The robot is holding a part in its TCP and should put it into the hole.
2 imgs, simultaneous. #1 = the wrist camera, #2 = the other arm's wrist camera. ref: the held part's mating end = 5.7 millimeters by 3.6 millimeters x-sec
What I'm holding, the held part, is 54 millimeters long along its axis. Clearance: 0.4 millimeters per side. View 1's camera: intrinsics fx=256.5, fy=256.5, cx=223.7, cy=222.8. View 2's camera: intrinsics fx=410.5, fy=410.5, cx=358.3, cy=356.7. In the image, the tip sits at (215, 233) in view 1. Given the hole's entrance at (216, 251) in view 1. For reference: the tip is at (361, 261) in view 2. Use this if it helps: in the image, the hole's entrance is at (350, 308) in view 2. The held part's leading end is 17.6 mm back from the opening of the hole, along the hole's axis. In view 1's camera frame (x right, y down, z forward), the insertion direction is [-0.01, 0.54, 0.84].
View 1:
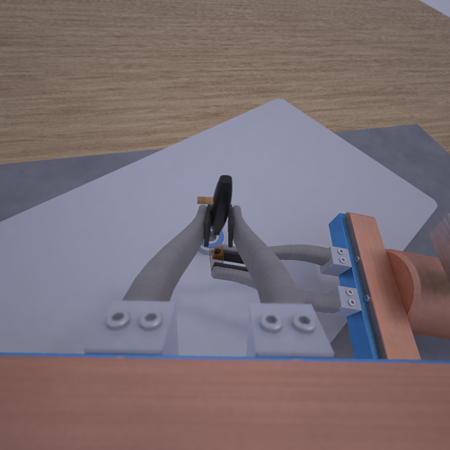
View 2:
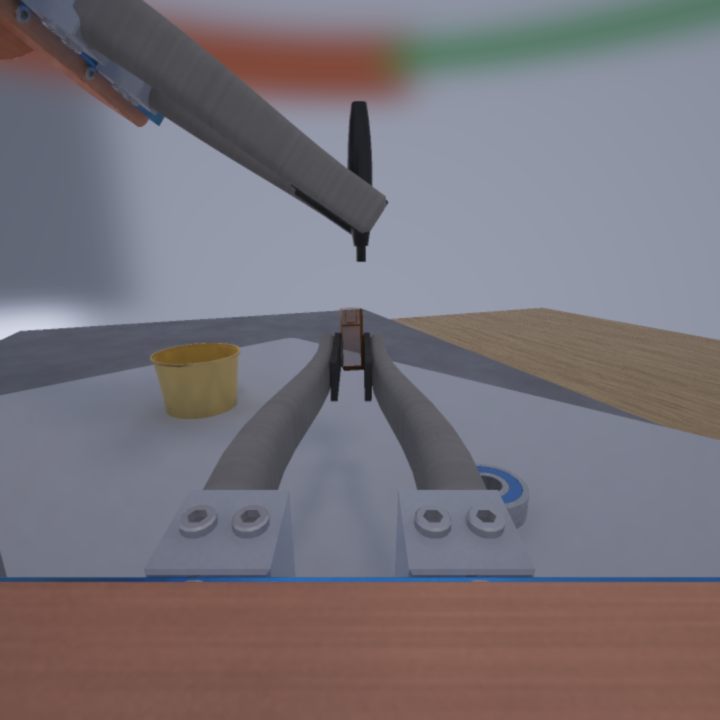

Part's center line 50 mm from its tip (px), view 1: (225, 183)
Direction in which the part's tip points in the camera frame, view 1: [-0.12, 0.54, 0.83]
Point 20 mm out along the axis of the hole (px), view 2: (349, 255)
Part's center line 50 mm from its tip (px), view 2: (358, 116)
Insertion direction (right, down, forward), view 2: [0.03, 0.99, 0.17]
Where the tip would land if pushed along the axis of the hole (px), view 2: (362, 307)
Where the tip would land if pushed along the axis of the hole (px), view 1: (216, 245)
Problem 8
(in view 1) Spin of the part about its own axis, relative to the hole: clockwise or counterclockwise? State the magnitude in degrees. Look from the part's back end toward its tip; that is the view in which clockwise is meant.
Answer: Can't tell exactly from this view: somewhere between 10° clockwise and 20° counterclockwise. I'd look again from closer, or from another side.
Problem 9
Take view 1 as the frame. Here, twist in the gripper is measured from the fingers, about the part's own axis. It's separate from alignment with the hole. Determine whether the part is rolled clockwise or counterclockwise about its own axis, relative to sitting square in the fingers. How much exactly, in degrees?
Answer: Unclear from this view: somewhere between 14° clockwise and 16° counterclockwise. A closer look or another angle would help.
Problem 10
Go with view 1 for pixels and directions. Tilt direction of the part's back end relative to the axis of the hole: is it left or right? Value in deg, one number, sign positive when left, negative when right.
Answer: -6
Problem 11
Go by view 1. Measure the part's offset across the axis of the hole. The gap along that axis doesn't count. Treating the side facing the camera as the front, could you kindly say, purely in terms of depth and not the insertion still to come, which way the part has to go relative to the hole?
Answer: Toward the front
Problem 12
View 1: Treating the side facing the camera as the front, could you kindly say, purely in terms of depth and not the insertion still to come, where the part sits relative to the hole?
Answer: Behind it
